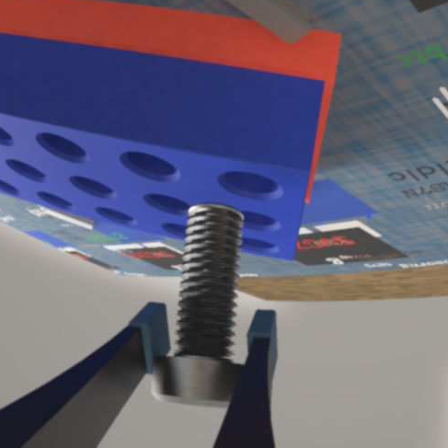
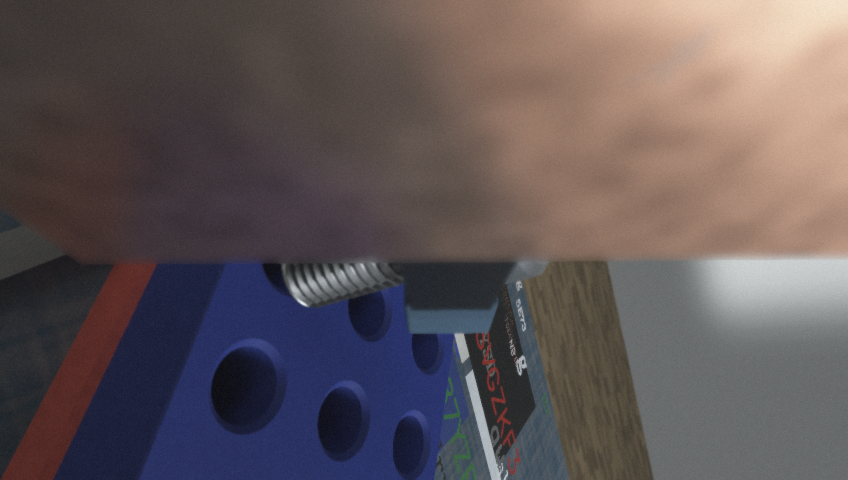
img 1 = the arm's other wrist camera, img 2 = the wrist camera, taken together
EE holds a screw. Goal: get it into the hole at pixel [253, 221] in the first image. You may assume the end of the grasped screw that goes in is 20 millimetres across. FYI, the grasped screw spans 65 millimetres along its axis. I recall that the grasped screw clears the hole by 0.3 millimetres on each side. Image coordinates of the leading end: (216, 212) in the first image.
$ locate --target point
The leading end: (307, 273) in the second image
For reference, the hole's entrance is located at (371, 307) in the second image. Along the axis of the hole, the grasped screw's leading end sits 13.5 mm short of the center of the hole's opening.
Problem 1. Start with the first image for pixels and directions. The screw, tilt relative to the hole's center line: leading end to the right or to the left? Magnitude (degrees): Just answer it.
left, 6 degrees
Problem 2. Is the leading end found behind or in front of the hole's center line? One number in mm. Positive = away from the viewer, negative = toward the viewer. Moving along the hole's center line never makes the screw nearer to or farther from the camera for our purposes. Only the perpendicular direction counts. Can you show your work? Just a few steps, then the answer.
The first image: leading end at (216, 212), hole at (253, 221)
The second image: leading end at (307, 273), hole at (371, 307)
Let g be the gap along the axis, d the offset away from the first image's camera, and s the offset to the right in the first image
s ≈ -14.7 mm
In the first image it looks -0.3 mm out along the axis: 0.95 g + 0.31 d + 0.01 s = -0.3
In the second image it looks -10.9 mm across the axis (down is positive): 0.56 d - 0.83 s = -10.9
Solving: g = 13.3 mm, d = -41.3 mm
Answer: -41.3
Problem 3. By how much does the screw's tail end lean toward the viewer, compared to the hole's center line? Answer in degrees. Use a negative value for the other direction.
3
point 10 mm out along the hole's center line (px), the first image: (249, 242)
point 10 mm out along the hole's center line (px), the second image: (393, 305)
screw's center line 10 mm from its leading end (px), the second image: (333, 264)
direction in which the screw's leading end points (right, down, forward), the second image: [-0.82, 0.26, 0.50]
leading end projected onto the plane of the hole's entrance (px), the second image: (274, 278)
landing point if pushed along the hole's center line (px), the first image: (224, 178)
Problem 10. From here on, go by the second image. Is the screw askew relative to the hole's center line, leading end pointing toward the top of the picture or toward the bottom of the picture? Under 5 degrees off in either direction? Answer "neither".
down
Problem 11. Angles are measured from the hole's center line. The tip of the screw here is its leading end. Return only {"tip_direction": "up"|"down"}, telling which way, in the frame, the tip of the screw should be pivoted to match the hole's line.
{"tip_direction": "up"}
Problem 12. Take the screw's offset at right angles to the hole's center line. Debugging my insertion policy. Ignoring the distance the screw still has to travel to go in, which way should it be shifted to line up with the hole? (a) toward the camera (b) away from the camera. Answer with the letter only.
b
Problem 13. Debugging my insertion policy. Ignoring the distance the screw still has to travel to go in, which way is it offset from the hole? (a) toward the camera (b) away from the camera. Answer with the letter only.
a
